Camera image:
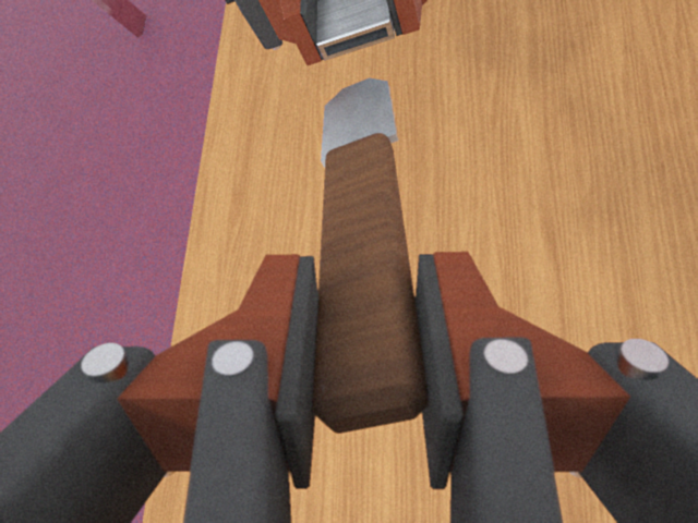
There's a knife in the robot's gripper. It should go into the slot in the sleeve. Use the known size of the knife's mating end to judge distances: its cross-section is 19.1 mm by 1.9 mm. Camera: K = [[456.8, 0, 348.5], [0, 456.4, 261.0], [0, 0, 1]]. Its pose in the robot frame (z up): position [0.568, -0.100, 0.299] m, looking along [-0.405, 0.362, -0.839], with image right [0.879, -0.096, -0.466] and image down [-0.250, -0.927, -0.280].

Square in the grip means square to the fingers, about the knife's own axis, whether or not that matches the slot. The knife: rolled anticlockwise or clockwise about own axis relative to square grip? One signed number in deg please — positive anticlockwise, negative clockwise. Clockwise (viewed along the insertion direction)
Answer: 20
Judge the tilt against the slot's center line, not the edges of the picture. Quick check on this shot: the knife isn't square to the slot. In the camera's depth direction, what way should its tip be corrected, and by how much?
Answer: Toward the camera, 16°
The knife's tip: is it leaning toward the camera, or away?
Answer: away
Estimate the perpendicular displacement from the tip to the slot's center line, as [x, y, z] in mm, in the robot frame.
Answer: [0.6, 0.0, 0.1]
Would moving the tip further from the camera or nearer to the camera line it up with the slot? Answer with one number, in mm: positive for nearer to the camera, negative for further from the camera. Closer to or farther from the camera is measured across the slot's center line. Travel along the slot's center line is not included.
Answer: 0.3
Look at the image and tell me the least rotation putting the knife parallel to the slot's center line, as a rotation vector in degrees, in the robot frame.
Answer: [15, -1, -7]
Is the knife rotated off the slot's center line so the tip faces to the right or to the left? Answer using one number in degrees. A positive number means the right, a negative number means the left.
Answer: 0
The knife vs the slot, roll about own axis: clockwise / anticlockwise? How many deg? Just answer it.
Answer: anticlockwise, 3°
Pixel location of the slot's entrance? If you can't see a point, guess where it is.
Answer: [355, 41]
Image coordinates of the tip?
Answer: [356, 84]
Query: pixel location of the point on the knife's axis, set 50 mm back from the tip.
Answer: [360, 182]
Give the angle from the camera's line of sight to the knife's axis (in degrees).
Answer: 23°
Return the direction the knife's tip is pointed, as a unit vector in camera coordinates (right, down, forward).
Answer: [-0.01, -0.70, 0.71]
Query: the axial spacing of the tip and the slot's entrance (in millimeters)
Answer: 19.3 mm
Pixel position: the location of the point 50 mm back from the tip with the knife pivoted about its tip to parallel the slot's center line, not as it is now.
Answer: [362, 225]
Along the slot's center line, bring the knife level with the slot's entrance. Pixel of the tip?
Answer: [354, 42]
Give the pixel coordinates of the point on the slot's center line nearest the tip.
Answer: [357, 83]
